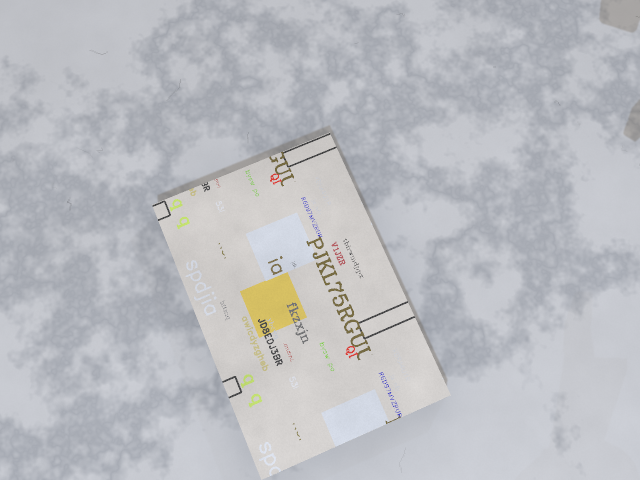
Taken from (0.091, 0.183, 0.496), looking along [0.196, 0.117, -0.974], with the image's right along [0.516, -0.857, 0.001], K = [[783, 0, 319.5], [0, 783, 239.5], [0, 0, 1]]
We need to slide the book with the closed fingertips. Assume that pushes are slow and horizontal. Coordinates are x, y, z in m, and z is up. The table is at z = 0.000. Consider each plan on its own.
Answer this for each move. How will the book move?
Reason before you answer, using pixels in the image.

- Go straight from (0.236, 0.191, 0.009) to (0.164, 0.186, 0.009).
Center of mass: (297, 299)
Path: (424, 219) to (375, 317)
Looking along the push, its line passes 0.048 m left of the center of mass.
Pushing on the left turns it clockwise.
Answer: It slides, and turns clockwise by about 20° (seen from above).

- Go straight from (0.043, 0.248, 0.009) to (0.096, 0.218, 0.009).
Center of mass: (297, 299)
Path: (186, 436) to (273, 386)
Looking along the push, its line passes 0.039 m right of the center of mass.
Pushing on the right turns it counterclockwise.
Answer: It slides, and turns counterclockwise by about 15° (seen from above).

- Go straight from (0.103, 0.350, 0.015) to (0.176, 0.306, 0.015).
Center of mass: (297, 299)
Path: (100, 265) to (223, 204)
Looking along the push, its line passes 0.076 m left of the center of mass.
Pushing on the left turns it clockwise.
Answer: It slides, and turns clockwise by about 20° (seen from above).

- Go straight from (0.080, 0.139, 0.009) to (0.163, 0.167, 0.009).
Center of mass: (297, 299)
Path: (373, 479) to (401, 335)
Looking along the push, its line passes 0.068 m right of the center of mass.
Pushing on the right turns it counterclockwise.
Answer: It slides, and turns counterclockwise by about 25° (seen from above).

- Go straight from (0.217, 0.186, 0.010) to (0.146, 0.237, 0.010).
Center of mass: (297, 299)
Path: (417, 247) to (291, 300)
Looking along the push, its line passes 0.001 m right of the center of mass.
That leaves almost no lever to turn it.
Answer: It slides along with almost no turn.
